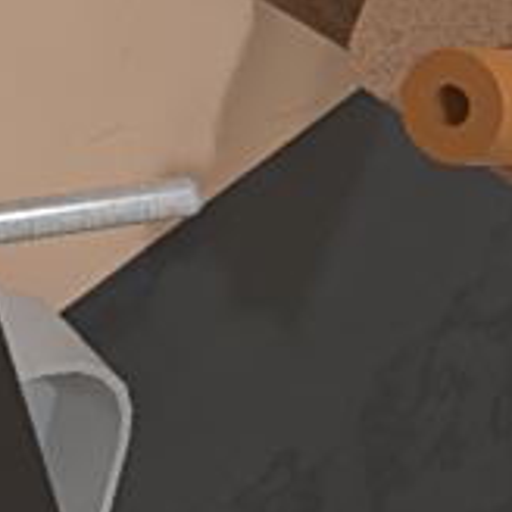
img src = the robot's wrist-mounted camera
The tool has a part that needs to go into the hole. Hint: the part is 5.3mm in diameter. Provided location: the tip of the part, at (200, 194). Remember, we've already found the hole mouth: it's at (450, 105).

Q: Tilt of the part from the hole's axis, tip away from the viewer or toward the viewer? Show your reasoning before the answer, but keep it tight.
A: If it were straight, the part would be seen about 43° from end-on
It's seen about 62° from end-on
Its tail end leans 62 - 43 = 19° away from the viewer, so its tip points toward the viewer
So: Toward

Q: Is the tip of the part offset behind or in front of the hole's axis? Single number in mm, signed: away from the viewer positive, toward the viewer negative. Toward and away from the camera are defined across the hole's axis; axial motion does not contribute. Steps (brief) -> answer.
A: Tip at (200, 194), hole at (450, 105)
Gap along the axis ≈ 44.5 mm
Pushed straight in, it lands at (408, 189)
Its miss has a component of 48.4 px away from the viewer
Scale that way ≈ 5.99 px/mm
Offset = 48.4 / 5.99 = 8.1 mm
So: 8.1

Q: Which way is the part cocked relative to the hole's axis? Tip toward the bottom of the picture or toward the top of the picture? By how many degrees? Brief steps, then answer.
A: Tip at (200, 194)
20 mm back along its center line: (63, 213)
If it were straight, that would be at (89, 197)
The difference has a component of 18.6 px toward the bottom of the picture
At about 7.92 px/mm, that's 18.6 / 7.92 = 2.3 mm
Its tail end leans asin(2.3 / 20) = 7° that way, so its tip points toward the top of the picture
So: 7° up

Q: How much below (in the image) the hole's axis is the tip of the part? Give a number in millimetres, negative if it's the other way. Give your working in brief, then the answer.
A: Tip at (200, 194), hole at (450, 105)
Gap along the axis ≈ 44.5 mm
Pushed straight in, it lands at (408, 189)
Its miss has a component of 84.4 px toward the bottom of the picture
Scale that way ≈ 6.8 px/mm
Offset = 84.4 / 6.8 = 12.4 mm
So: 12.4

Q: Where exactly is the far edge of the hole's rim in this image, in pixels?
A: (431, 106)

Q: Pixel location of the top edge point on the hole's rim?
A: (448, 84)

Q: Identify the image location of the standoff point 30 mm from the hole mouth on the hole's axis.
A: (315, 101)
